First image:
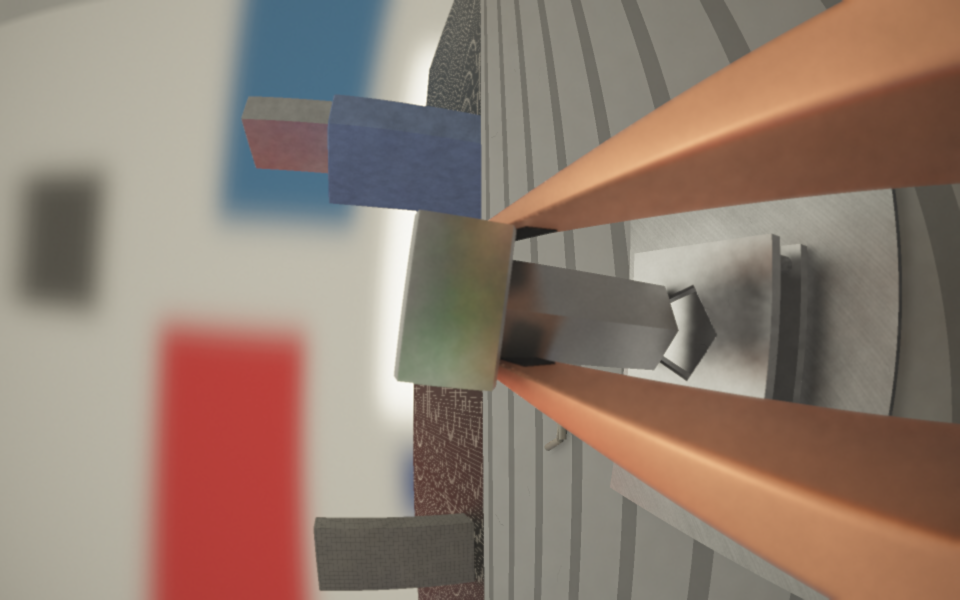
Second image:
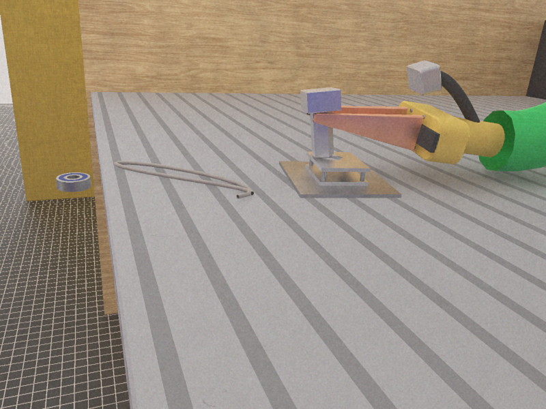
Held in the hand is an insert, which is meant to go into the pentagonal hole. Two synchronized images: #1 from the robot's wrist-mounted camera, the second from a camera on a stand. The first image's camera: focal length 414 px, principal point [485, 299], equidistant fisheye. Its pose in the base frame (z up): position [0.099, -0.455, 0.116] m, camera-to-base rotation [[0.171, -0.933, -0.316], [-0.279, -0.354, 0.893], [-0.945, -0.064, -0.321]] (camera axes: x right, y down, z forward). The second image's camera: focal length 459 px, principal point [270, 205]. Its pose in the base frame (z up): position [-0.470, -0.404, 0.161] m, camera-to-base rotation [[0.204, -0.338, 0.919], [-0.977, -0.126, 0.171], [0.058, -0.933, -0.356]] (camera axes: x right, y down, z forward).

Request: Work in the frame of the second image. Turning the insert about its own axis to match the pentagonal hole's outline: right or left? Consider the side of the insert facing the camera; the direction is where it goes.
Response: Right

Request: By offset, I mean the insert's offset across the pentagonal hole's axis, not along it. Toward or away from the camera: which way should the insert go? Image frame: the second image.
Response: Away from the camera

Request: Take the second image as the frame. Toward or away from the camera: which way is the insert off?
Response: Toward the camera

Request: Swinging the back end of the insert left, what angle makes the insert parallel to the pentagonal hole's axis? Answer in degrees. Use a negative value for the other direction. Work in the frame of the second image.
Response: -8

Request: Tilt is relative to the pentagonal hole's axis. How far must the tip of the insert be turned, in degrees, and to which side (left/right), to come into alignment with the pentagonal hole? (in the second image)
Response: 8 degrees, left

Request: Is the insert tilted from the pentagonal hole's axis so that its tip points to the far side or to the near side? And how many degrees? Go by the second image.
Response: Near side, 2°

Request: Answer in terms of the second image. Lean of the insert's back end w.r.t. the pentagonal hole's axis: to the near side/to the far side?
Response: Far side

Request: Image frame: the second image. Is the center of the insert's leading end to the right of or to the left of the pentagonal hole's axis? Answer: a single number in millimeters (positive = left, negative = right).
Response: 10.1

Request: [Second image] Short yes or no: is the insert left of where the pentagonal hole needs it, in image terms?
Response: Yes
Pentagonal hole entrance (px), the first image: [680, 332]
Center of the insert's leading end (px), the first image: [652, 327]
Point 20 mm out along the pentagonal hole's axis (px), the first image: [629, 330]
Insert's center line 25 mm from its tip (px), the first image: [582, 318]
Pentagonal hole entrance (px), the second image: [331, 157]
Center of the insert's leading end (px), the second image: [322, 155]
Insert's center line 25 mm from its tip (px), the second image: [321, 134]
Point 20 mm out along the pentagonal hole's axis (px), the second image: [332, 140]
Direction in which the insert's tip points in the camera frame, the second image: [0.08, 0.95, 0.31]
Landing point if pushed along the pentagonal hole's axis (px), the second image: [322, 156]
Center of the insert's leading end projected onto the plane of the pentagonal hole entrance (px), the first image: [657, 327]

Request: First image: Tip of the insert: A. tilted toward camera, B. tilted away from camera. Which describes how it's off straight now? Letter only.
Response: A

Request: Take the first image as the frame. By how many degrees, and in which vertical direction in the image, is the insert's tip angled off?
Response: 4° down

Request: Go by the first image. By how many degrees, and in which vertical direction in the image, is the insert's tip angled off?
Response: 4° down
